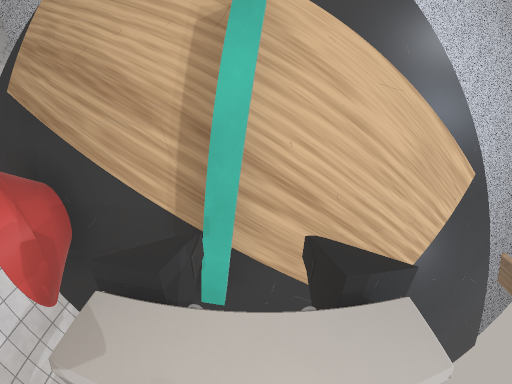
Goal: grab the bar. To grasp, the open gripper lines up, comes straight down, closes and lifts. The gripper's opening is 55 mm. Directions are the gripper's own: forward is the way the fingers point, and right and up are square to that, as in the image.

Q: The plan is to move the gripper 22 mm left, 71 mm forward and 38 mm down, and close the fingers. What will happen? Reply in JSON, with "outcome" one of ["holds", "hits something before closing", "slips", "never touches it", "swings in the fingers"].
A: {"outcome": "holds"}
